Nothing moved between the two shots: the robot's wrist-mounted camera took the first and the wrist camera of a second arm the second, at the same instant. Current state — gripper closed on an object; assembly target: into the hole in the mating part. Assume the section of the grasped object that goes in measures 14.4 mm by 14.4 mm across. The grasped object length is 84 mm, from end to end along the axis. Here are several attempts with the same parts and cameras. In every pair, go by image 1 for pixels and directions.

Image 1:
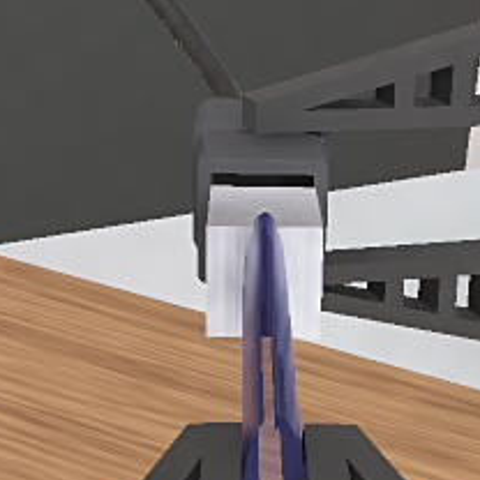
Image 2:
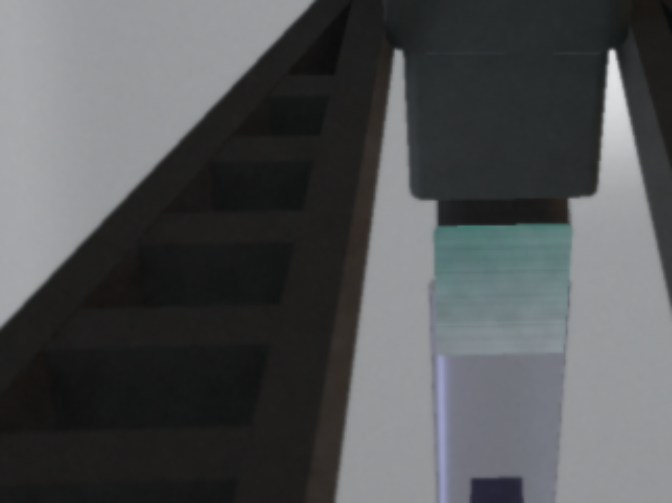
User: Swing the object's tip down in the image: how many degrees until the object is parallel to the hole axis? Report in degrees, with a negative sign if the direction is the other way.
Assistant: 0

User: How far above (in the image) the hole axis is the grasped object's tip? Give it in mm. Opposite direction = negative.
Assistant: 0.0

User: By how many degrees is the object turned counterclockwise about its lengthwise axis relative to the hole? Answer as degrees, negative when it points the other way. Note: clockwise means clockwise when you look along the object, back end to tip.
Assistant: 0
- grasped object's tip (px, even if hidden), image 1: (262, 236)
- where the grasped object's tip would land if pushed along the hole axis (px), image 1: (261, 223)

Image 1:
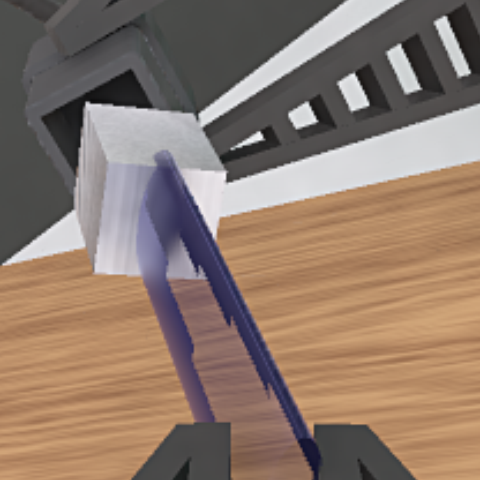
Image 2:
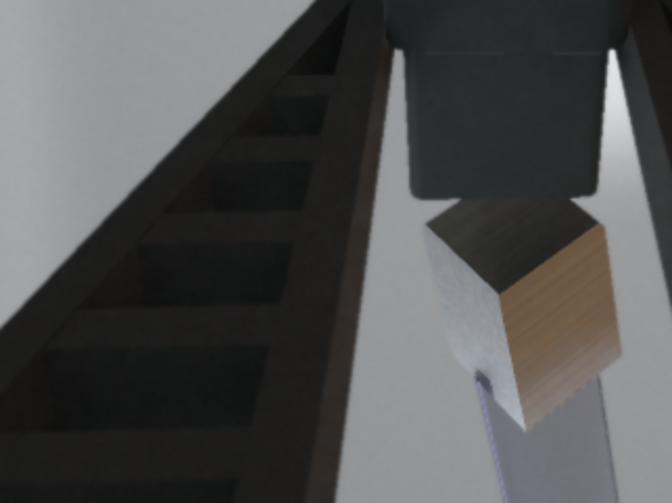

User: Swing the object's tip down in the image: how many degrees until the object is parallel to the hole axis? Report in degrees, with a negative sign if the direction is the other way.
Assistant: +6

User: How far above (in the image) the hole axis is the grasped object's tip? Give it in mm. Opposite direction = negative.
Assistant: +0.2
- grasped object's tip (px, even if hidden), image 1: (132, 157)
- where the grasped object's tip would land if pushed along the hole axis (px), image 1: (131, 135)

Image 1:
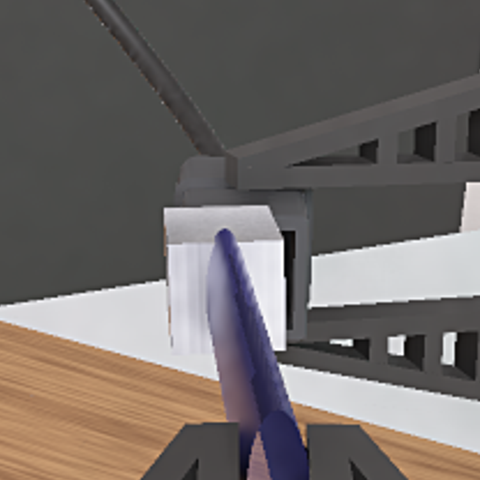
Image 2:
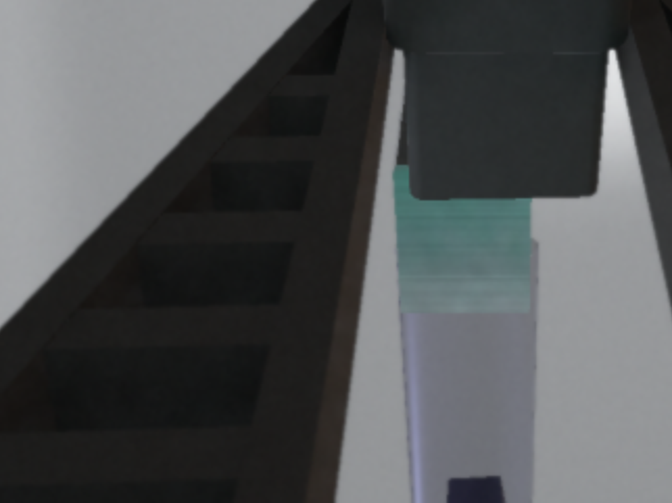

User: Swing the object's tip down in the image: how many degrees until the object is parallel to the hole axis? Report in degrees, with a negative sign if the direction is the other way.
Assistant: +1

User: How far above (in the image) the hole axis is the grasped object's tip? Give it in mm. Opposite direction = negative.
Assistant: +4.1

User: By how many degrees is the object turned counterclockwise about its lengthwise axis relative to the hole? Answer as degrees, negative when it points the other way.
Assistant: +2
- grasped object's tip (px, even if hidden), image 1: (216, 256)
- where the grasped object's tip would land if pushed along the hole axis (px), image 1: (217, 252)

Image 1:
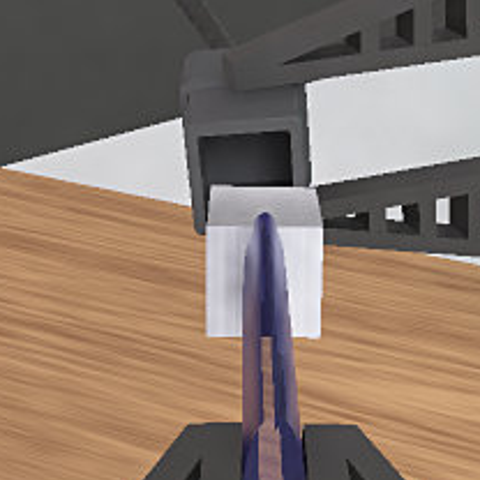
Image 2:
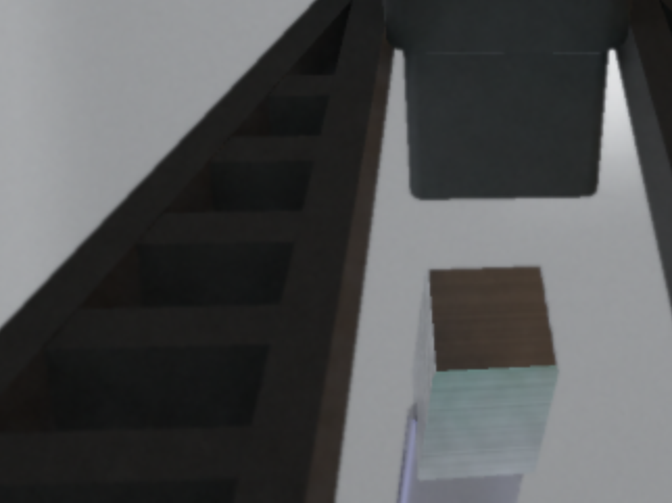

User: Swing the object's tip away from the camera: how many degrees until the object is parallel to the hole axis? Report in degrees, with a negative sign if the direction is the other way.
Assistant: -6

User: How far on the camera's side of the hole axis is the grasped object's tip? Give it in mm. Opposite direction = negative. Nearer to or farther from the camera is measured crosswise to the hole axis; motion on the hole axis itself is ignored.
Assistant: +1.2

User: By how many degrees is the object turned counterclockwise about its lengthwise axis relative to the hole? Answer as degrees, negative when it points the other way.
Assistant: -5
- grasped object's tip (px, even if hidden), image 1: (262, 236)
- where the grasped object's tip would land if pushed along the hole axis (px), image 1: (259, 170)

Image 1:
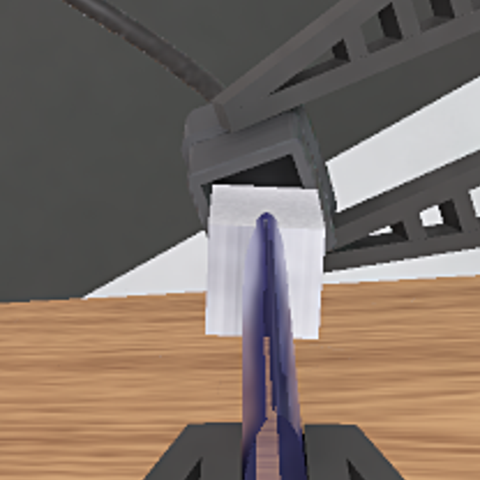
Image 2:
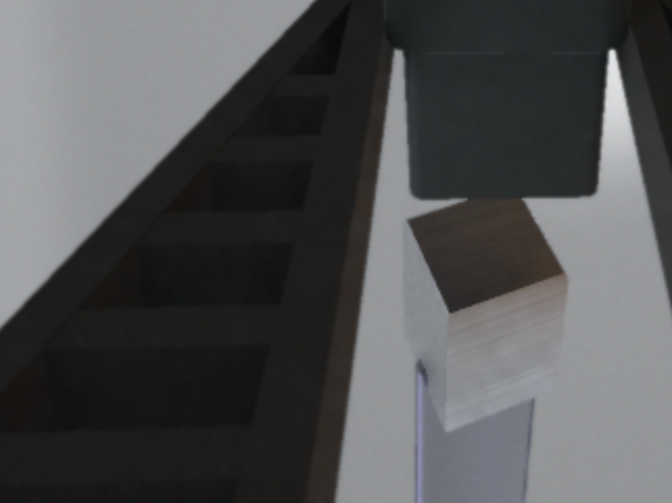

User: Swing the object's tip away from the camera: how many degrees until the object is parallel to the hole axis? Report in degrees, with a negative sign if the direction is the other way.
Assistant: -1

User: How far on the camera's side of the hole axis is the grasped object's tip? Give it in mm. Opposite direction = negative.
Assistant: +1.9

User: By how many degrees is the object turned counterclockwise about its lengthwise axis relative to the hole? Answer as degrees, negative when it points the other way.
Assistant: -22
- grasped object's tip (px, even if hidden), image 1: (262, 236)
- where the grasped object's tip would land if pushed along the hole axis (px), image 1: (260, 201)

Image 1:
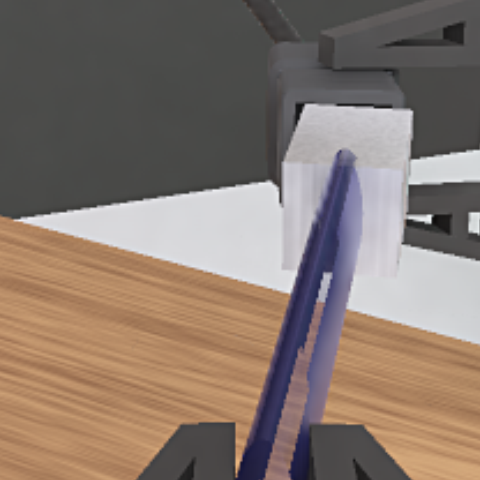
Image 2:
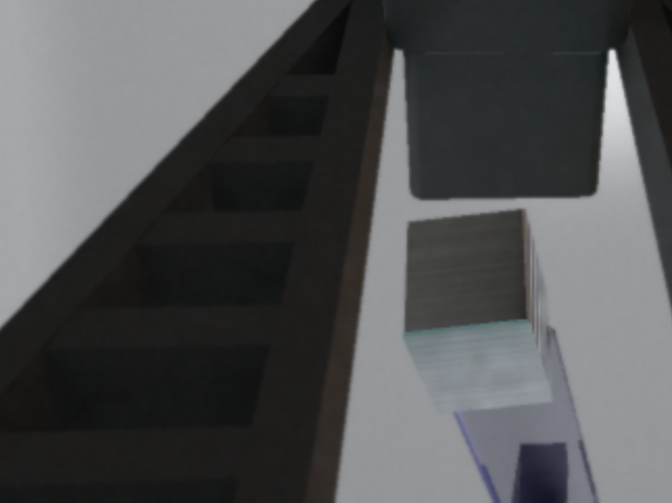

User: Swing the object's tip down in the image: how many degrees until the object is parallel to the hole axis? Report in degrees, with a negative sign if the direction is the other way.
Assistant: +9

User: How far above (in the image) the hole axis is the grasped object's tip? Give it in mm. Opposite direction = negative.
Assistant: +4.1

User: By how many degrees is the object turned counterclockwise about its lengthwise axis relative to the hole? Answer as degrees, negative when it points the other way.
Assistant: 0
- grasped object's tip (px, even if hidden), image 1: (357, 156)
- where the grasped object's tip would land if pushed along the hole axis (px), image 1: (346, 125)
